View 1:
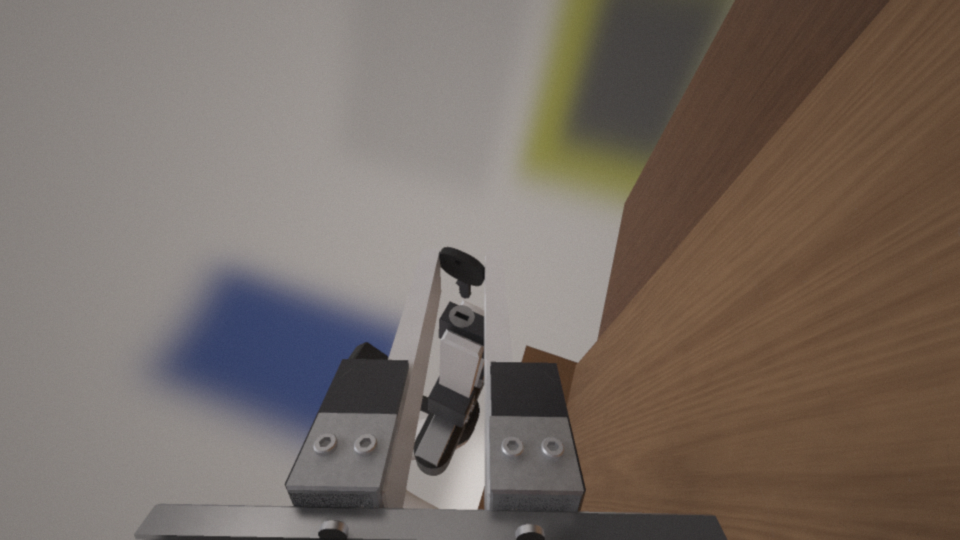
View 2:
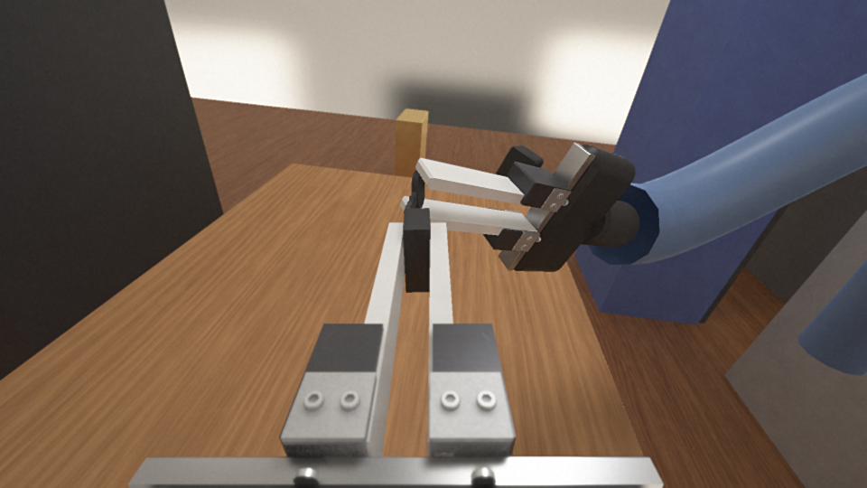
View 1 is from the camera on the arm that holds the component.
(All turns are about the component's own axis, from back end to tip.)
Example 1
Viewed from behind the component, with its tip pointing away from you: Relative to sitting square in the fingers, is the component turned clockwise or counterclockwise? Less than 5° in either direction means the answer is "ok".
Clockwise
